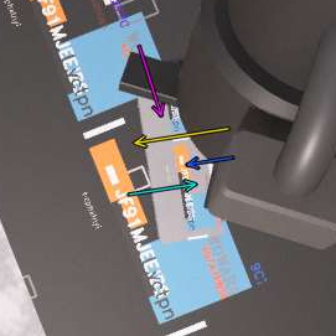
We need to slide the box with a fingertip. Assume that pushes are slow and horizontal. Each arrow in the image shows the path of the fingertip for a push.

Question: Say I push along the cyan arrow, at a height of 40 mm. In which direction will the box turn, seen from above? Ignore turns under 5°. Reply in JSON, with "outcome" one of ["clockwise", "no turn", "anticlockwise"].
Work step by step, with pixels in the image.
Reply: The push goes from [128, 194] to [195, 184].
In the image, it goes mostly right.
The center of mass is at [178, 165].
The push's line passes below the center of mass.
Pushing right, below the center of mass, turns it counterclockwise.
Answer: {"outcome": "anticlockwise"}
